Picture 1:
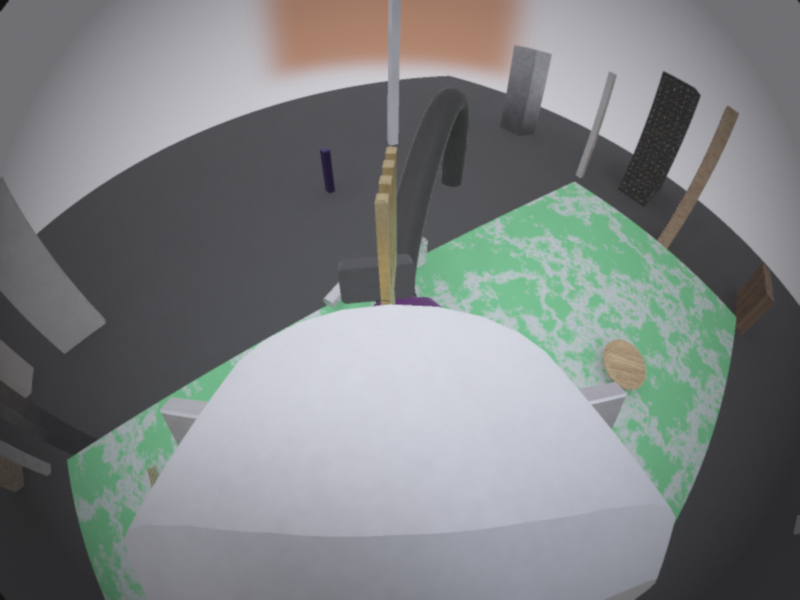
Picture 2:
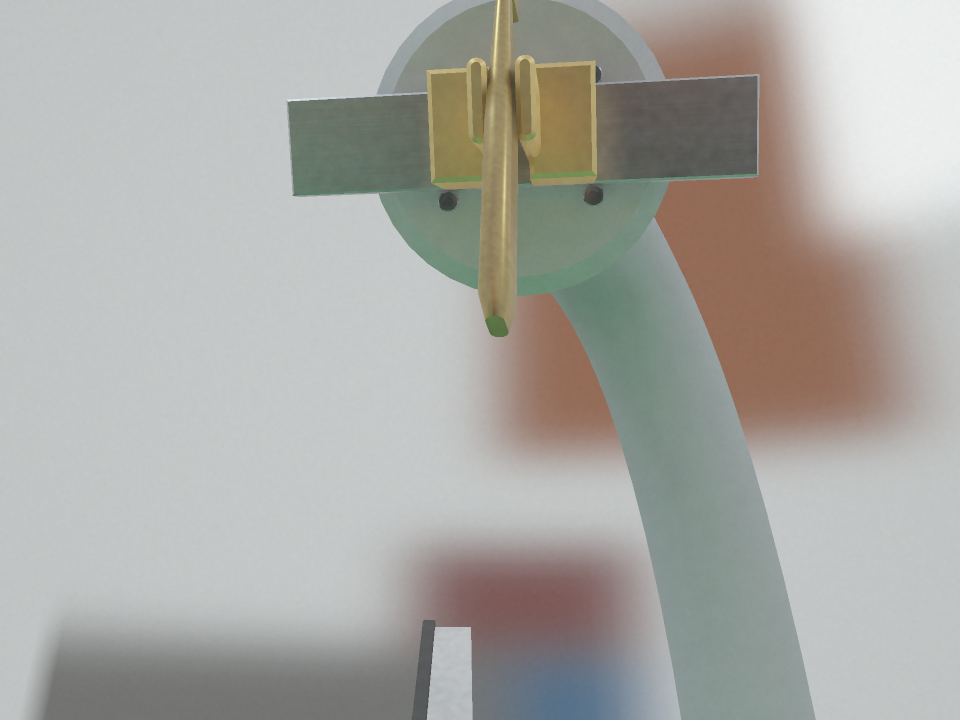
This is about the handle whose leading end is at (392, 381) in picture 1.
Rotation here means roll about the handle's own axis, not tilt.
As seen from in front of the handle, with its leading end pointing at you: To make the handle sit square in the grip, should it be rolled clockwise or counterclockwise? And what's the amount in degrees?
Clockwise, 6.5°
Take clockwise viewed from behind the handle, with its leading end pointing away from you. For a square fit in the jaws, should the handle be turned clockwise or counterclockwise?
Counterclockwise
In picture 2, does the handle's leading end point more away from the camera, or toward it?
Toward
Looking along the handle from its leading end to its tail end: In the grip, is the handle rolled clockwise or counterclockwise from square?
Counterclockwise
